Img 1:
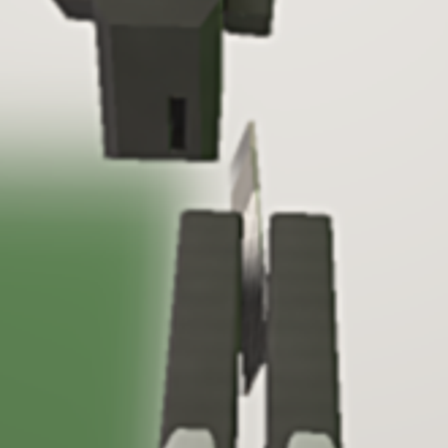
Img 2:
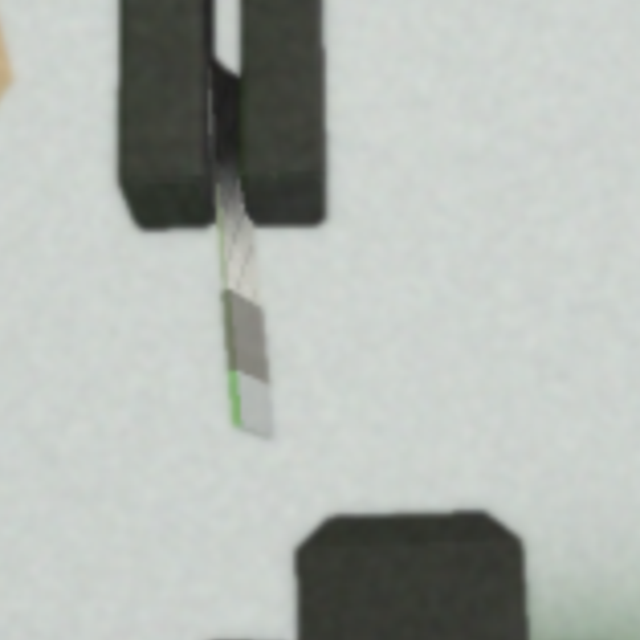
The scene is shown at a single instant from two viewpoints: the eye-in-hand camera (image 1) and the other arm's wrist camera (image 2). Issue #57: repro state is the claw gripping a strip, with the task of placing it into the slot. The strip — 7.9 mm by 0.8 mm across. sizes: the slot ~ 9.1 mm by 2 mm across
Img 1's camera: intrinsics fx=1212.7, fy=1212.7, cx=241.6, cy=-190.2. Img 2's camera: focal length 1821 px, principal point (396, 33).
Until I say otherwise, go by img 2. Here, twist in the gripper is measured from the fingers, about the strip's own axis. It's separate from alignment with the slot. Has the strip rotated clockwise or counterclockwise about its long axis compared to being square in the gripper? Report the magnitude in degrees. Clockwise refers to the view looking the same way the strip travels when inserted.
clockwise, 16°
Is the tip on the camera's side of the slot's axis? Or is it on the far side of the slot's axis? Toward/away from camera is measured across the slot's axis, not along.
camera's side
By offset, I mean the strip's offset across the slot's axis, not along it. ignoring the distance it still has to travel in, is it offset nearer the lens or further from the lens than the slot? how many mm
nearer the lens, 4.6 mm
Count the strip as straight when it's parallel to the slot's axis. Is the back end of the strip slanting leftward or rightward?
It slants leftward.
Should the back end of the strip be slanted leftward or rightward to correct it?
It should be slanted rightward.
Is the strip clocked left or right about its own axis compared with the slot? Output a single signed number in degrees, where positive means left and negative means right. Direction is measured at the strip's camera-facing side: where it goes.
16
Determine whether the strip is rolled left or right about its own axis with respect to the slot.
left
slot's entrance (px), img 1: (178, 125)
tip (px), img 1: (241, 144)
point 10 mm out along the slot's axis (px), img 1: (171, 189)
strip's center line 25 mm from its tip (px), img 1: (255, 334)
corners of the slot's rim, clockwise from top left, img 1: (169, 98), (185, 99), (186, 152), (170, 151)
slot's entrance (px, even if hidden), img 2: (365, 537)
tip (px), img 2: (254, 433)
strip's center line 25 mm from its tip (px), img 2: (225, 112)
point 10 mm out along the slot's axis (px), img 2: (361, 402)
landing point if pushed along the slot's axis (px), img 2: (255, 534)
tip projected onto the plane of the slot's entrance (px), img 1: (243, 99)
